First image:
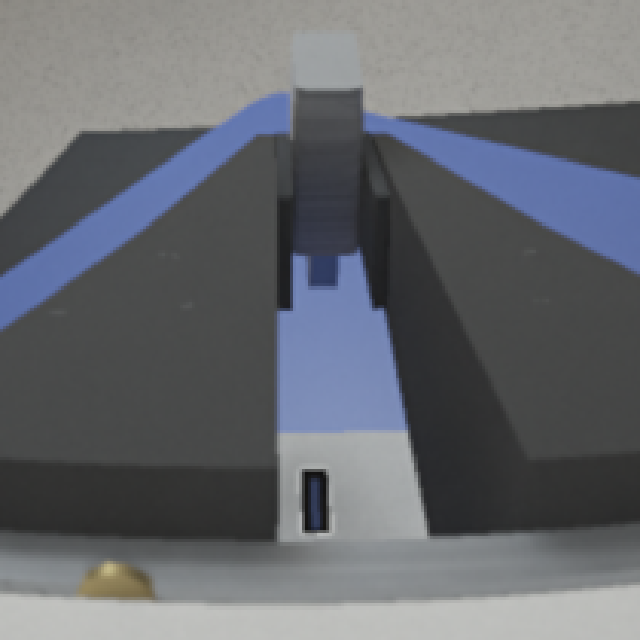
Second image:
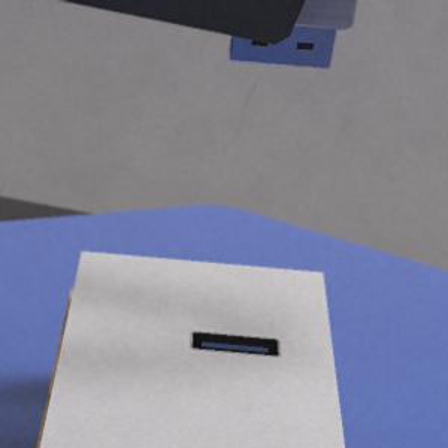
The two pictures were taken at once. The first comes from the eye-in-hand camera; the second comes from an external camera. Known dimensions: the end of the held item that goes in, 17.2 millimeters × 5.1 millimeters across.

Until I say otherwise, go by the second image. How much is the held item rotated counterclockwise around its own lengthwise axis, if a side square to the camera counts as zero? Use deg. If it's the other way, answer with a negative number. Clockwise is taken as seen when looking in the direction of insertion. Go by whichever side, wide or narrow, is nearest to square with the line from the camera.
5.3

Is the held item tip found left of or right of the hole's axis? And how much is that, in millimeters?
0.2 mm right

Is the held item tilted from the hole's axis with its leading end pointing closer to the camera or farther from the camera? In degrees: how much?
0.0°

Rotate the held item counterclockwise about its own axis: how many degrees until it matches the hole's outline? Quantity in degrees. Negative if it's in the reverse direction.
0.0

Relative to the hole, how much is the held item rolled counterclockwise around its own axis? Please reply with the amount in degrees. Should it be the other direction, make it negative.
0.0

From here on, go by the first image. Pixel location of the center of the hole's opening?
[315, 501]

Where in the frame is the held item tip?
[321, 258]

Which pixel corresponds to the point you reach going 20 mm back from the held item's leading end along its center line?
[323, 157]

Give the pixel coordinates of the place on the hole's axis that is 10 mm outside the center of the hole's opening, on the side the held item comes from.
[316, 467]

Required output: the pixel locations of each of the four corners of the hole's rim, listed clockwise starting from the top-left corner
[299, 469], [328, 469], [331, 534], [301, 534]

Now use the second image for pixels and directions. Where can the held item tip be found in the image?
[278, 59]

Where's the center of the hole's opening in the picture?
[235, 344]

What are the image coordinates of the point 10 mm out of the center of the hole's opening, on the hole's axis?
[241, 304]

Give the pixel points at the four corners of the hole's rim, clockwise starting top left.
[192, 331], [278, 339], [279, 356], [191, 348]

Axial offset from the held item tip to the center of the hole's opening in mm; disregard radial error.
61.1 mm

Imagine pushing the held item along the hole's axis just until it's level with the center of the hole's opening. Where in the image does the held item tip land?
[236, 343]

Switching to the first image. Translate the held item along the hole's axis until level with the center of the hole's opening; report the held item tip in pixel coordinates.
[313, 500]
